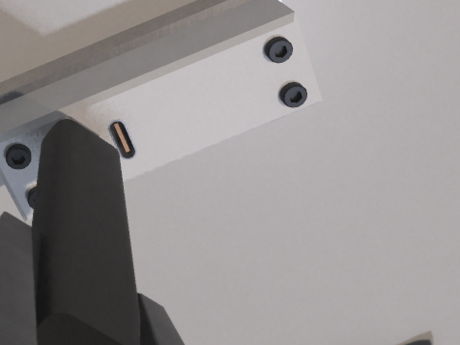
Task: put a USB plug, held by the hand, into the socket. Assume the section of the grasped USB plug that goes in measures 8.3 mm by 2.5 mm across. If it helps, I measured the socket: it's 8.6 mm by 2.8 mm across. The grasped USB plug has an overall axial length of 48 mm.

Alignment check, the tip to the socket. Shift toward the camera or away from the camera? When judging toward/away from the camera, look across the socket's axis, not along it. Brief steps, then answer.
Tip at [80, 129], socket at [122, 139]
Gap along the axis ≈ 3.3 mm
Pushed straight in, it lands at [78, 121]
Its miss has a component of 28.6 px toward the camera
Scale that way ≈ 4.65 px/mm
Offset = 28.6 / 4.65 = 6.2 mm
Final answer: away

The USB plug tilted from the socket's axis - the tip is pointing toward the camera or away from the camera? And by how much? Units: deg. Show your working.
Tip at [80, 129]
30 mm back along its center line: [81, 239]
If it were straight, that would be at [99, 240]
The difference has a component of 4.8 px toward the camera
At about 6.19 px/mm, that's 4.8 / 6.19 = 0.8 mm
Its rear end leans asin(0.8 / 30) = 2° that way, so its tip points away from the camera
Final answer: away, 2°

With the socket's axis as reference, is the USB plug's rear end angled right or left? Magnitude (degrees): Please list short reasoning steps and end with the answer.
Tip at [80, 129]
30 mm back along its center line: [81, 239]
If it were straight, that would be at [99, 240]
The difference has a component of 17.4 px left
At about 7.43 px/mm, that's 17.4 / 7.43 = 2.3 mm
Its rear end leans asin(2.3 / 30) = 4° that way, so its tip points right
Final answer: left, 4°

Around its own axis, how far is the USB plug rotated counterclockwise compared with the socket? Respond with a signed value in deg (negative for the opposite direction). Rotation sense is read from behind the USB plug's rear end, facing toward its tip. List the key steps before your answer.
Across its tip, its midline runs from [62, 117] to [98, 141]
Matched to the socket, that would run from [71, 110] to [88, 147]
So it's rolled about 32° counterclockwise
Final answer: 32

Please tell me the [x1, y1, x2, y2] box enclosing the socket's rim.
[110, 121, 135, 158]

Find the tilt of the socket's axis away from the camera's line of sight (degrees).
31°
